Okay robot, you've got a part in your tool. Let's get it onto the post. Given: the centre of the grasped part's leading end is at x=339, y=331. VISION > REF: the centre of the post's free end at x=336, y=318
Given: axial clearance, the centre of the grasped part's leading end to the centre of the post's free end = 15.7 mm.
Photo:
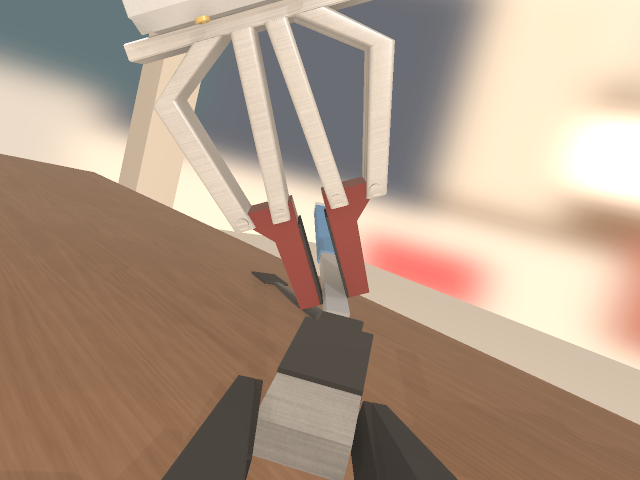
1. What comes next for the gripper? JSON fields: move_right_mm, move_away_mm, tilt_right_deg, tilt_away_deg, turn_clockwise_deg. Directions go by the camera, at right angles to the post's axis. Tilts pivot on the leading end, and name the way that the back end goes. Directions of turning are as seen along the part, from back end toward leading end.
{"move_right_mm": -0.2, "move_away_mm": 3.7, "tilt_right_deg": 13, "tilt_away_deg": 5, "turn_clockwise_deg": 0}

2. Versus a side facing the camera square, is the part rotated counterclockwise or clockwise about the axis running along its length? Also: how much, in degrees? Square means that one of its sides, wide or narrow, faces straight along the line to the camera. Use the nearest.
6° counterclockwise

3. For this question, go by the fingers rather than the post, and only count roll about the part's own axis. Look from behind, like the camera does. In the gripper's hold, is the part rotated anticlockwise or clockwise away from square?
It's rotated anticlockwise by 5 degrees.

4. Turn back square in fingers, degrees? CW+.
+5°

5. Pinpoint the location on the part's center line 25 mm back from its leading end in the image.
x=325, y=369

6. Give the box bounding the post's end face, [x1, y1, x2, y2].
[324, 310, 350, 327]

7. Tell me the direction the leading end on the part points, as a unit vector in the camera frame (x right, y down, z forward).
[0.20, -0.27, 0.94]

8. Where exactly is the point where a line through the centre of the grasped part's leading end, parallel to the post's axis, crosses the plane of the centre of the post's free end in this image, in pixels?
x=336, y=310

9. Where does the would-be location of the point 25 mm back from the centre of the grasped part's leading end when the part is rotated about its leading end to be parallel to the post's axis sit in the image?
x=345, y=374

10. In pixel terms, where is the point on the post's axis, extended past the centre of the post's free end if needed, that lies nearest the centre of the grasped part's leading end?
x=339, y=340
